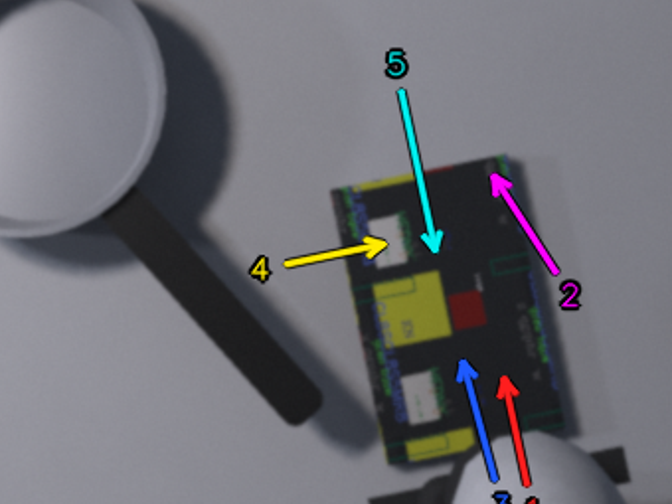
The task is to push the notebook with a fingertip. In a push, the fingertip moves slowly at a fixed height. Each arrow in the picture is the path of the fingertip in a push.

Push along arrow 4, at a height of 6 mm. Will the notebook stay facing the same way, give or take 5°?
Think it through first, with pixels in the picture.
The push goes from [286, 264] to [383, 244].
In the picture, it goes mostly right.
The center of mass is at [446, 309].
The push's line passes above the center of mass.
Pushing right, above the center of mass, turns it clockwise.
Answer: No
